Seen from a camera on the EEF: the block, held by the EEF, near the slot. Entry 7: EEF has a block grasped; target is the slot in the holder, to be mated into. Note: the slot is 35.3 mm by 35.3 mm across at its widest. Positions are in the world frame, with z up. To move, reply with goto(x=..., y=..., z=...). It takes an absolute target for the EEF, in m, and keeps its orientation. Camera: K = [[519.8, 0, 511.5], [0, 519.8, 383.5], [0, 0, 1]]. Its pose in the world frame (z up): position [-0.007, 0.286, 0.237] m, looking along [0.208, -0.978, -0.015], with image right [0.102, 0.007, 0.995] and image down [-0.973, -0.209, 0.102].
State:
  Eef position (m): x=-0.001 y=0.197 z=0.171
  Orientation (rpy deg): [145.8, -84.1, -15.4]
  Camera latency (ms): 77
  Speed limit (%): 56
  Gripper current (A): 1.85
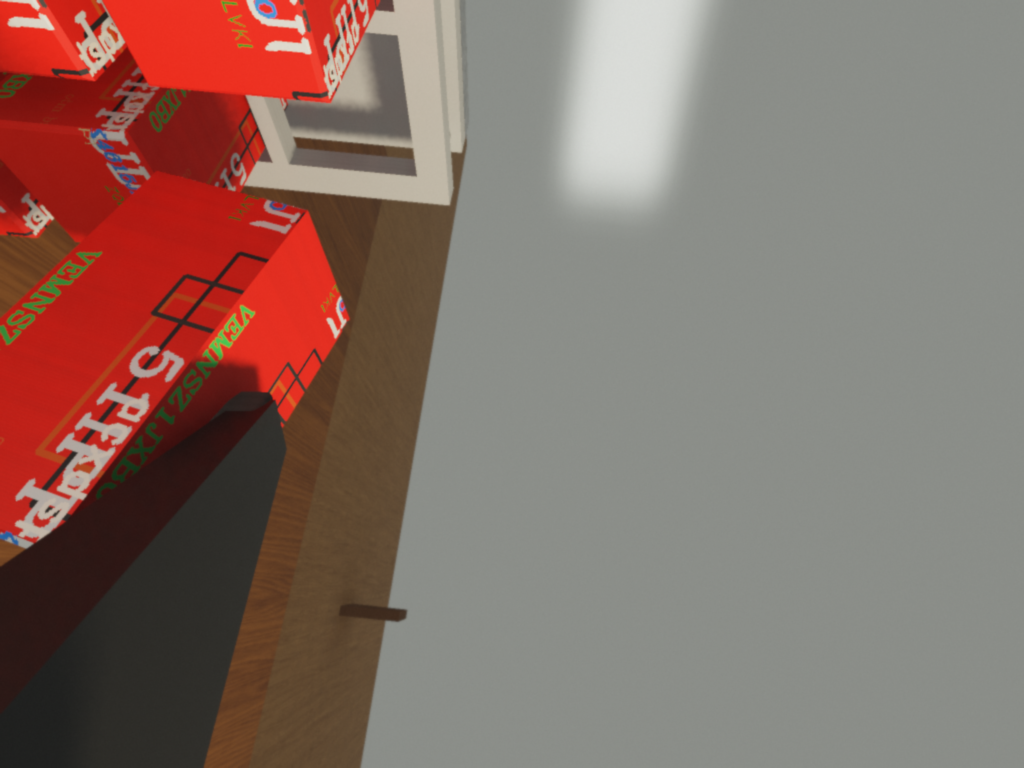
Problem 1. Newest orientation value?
[145.8, -84.1, -15.4]
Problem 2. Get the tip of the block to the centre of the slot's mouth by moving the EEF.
goto(x=0.043, y=0.185, z=0.174)
